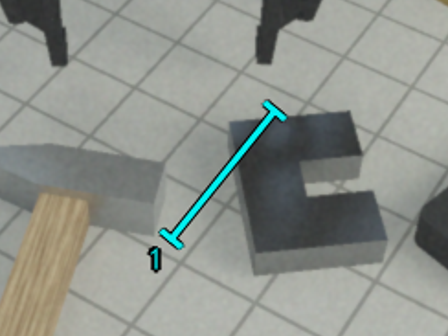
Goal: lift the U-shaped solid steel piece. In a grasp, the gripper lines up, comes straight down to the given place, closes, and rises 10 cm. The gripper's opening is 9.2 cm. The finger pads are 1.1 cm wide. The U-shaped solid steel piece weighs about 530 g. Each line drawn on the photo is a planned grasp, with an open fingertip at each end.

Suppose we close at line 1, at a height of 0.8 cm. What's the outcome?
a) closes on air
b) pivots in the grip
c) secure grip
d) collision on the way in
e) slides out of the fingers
e
